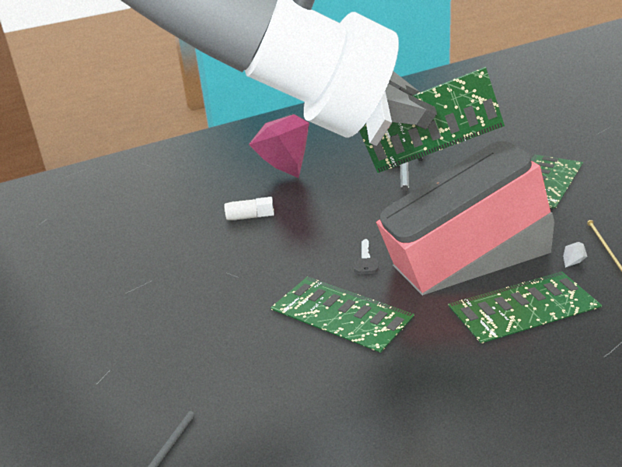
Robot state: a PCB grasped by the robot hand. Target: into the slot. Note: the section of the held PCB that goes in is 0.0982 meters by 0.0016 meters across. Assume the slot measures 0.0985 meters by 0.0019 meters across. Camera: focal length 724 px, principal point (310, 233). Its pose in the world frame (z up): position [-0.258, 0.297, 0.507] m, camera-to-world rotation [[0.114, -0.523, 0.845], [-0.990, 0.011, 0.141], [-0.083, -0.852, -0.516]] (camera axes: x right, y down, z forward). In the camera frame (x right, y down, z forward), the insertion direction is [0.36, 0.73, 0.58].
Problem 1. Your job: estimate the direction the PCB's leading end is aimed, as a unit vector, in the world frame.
[0.05, -0.32, -0.95]
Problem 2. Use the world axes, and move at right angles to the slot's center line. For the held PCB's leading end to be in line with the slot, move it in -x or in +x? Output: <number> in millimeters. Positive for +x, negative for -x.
0
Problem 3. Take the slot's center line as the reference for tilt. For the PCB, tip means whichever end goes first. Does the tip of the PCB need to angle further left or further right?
Further left
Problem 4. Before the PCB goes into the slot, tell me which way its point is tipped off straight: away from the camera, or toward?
Toward
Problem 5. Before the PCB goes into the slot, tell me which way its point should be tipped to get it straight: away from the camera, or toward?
Away
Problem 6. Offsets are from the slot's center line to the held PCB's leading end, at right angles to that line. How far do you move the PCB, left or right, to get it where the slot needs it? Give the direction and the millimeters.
8 mm left
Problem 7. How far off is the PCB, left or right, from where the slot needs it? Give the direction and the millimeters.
8 mm right
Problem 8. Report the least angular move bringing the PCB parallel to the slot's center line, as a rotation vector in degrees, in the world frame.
[3, -5, 2]
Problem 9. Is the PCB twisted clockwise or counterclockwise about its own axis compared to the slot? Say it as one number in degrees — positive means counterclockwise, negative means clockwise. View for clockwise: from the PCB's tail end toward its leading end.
-23
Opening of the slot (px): (440, 185)
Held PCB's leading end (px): (439, 149)
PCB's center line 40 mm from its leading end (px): (422, 103)
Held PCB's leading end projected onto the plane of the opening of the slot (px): (450, 182)
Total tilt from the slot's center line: 6°
